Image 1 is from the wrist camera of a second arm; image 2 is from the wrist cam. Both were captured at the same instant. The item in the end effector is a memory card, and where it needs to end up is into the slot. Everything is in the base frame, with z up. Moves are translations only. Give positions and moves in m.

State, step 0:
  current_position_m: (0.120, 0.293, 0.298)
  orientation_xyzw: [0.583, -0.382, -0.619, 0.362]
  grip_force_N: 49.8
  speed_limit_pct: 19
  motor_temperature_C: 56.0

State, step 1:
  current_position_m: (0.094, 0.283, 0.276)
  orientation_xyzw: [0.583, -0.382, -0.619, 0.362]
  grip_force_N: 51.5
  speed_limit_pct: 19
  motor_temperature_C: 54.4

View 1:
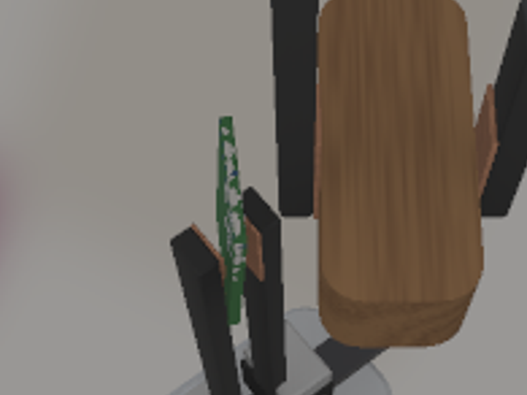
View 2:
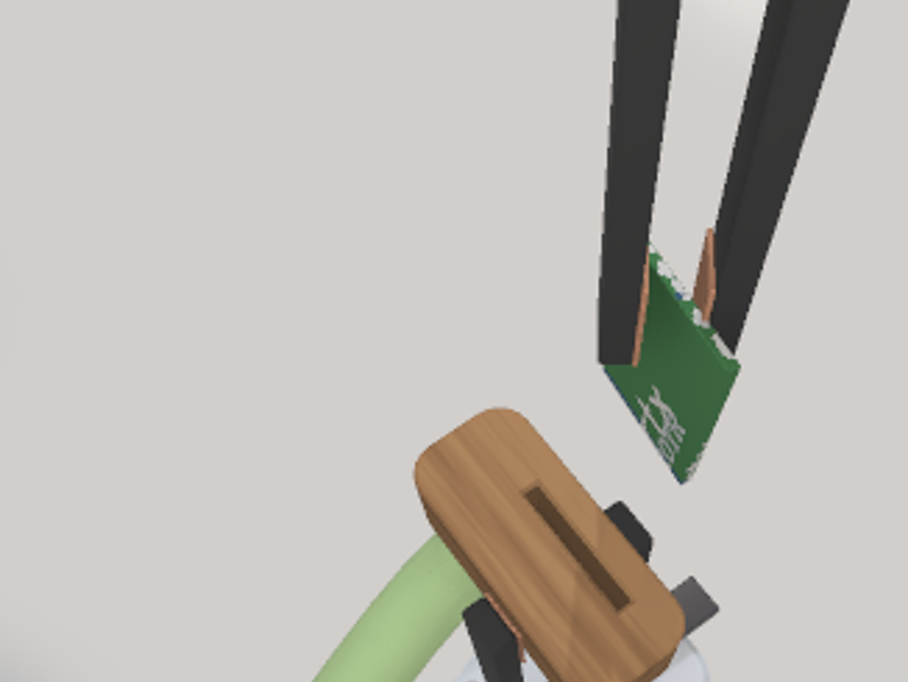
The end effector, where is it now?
(0.094, 0.283, 0.276)
